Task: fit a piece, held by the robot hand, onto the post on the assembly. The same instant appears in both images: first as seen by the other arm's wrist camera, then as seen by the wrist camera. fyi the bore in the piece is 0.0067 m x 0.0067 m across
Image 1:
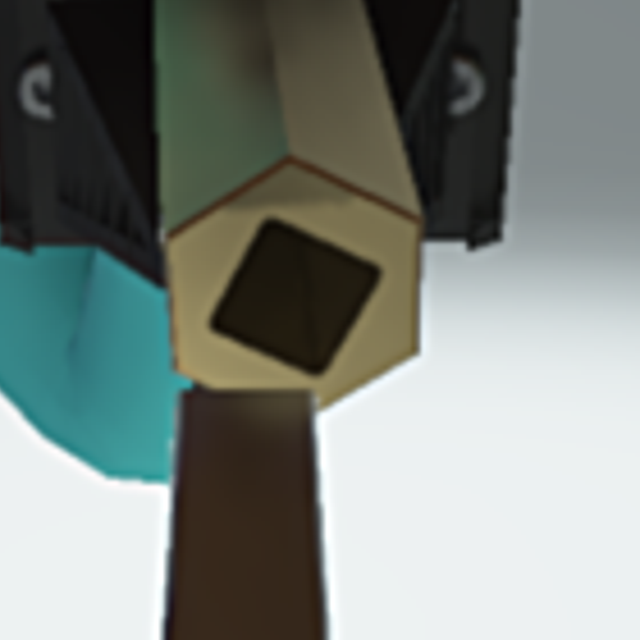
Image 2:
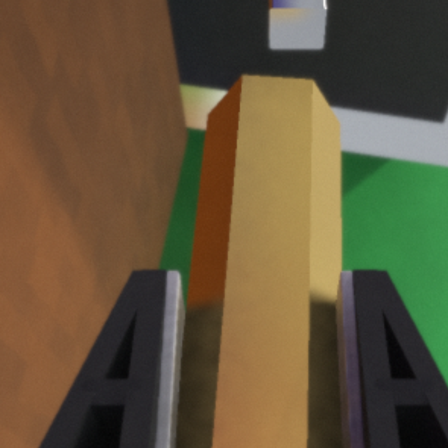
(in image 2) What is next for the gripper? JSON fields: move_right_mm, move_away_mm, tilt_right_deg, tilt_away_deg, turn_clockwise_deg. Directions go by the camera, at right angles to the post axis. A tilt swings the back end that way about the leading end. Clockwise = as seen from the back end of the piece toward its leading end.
{"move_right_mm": 2.8, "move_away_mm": -2.3, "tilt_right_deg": 3, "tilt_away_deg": 3, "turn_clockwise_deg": 27}
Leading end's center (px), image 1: (294, 299)
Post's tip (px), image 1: (245, 451)
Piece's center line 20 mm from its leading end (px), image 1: (272, 145)
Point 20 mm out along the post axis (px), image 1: (245, 281)
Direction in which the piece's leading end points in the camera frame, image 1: [0.02, 0.62, -0.78]
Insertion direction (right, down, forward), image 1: [-0.03, 0.59, -0.81]
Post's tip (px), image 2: (297, 29)
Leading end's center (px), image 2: (274, 116)
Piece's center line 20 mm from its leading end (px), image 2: (266, 268)
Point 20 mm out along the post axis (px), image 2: (301, 168)
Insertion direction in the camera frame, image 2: [0.00, -0.84, 0.55]
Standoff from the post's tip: 11.1 mm
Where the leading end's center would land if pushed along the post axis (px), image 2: (273, 44)
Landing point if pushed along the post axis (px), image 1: (299, 397)

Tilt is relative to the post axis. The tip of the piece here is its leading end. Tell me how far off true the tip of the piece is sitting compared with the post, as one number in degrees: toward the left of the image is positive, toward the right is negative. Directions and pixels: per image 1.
-3°

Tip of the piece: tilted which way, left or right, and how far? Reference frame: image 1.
3° to the right

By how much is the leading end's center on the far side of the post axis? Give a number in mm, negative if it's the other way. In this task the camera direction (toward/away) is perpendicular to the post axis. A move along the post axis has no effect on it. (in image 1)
-2.6

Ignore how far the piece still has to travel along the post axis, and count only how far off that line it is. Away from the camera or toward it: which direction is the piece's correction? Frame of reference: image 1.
Away from the camera.

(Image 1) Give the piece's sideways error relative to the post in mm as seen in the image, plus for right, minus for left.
+2.5 mm

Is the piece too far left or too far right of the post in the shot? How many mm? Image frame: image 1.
Right, 2.5 mm
